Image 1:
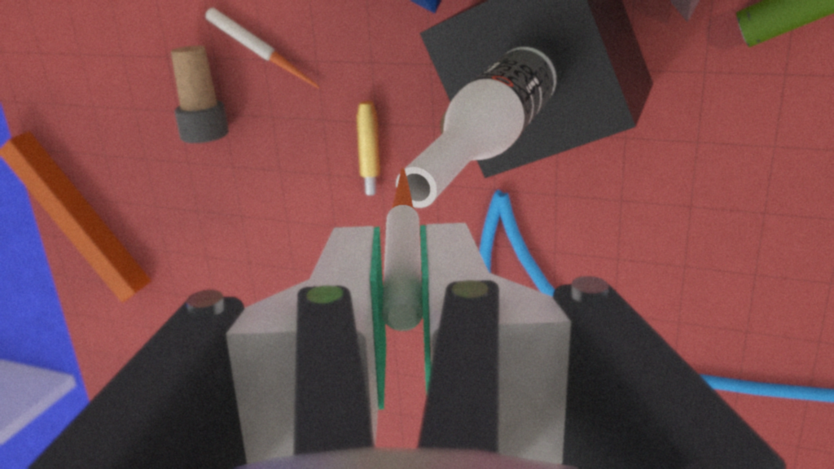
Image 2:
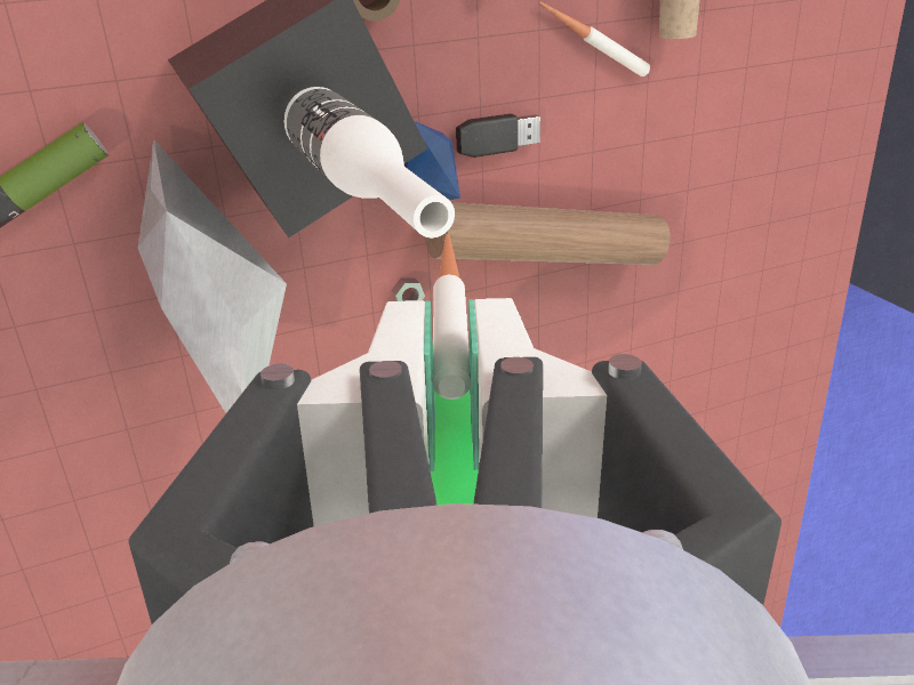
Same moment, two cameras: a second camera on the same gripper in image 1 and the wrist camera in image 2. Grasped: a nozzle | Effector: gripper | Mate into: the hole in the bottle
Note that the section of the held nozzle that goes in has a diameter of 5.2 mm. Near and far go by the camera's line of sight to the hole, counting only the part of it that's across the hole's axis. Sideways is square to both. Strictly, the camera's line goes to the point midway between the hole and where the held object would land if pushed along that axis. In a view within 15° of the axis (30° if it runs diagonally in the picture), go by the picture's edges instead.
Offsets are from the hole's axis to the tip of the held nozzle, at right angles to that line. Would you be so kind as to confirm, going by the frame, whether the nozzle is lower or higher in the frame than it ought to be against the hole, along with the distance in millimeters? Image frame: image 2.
Lower, 5 mm

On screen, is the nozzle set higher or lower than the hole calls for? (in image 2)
lower

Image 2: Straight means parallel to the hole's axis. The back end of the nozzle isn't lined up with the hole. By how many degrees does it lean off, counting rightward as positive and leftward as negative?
-22°

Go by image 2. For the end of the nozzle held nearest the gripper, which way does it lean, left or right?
left

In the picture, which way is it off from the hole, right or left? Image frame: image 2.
right
